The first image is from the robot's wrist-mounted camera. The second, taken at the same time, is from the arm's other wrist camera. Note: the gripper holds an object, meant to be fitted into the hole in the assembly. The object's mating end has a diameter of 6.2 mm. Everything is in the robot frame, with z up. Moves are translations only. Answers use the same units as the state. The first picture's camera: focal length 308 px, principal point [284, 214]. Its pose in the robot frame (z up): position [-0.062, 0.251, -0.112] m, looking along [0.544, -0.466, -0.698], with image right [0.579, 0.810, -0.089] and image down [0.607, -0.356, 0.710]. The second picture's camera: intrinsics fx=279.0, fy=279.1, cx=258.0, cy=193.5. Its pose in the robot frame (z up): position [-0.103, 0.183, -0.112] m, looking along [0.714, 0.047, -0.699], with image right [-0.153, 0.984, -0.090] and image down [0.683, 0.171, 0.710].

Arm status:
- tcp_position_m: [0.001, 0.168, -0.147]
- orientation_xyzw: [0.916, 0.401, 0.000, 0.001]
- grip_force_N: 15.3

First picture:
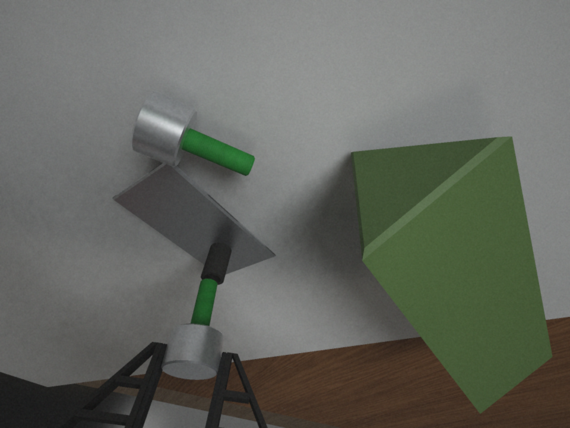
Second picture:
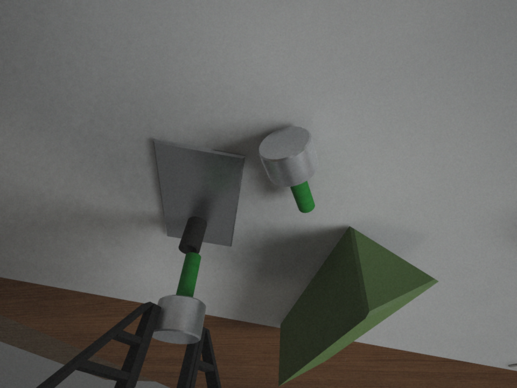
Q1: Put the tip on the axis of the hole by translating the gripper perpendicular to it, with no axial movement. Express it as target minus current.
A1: [0.003, -0.003, 0.000]

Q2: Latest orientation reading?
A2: [0.916, 0.401, 0.000, 0.001]

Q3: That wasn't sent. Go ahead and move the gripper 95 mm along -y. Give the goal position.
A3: [0.001, 0.073, -0.147]
